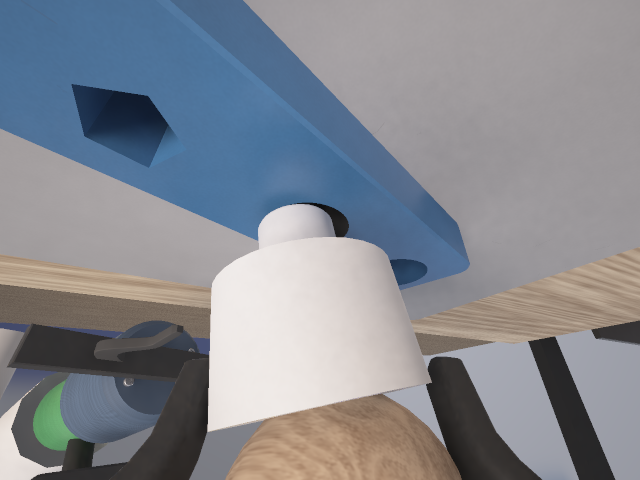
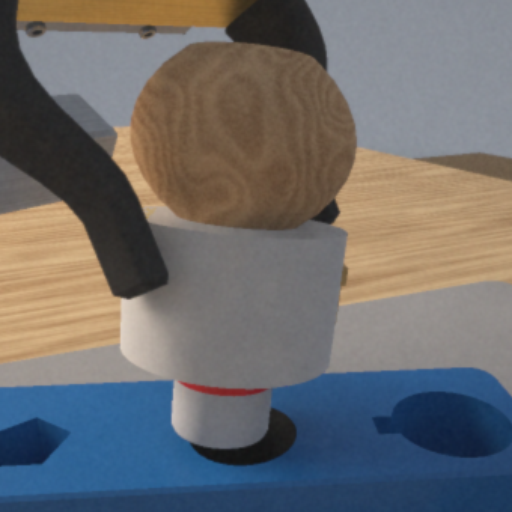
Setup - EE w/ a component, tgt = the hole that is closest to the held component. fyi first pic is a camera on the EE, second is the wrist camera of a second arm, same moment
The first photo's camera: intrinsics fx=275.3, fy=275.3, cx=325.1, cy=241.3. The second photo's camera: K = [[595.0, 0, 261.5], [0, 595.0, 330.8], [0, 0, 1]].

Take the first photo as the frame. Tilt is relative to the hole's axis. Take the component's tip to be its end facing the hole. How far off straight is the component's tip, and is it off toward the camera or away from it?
2°, away from the camera
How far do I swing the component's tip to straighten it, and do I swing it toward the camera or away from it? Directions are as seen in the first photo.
2°, toward the camera
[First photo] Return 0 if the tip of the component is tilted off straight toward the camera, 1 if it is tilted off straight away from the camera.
1
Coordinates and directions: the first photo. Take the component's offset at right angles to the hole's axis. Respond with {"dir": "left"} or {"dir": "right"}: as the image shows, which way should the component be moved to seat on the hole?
{"dir": "right"}
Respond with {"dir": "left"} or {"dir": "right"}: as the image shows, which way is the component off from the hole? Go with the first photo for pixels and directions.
{"dir": "left"}
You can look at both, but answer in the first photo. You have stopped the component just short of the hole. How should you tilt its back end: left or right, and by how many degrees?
Left, 10°
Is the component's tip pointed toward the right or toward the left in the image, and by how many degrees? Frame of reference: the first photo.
Toward the left, 10°
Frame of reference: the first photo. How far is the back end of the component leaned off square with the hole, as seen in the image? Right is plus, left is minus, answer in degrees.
10°
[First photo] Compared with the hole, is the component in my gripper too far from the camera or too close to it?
It's too close to the camera.
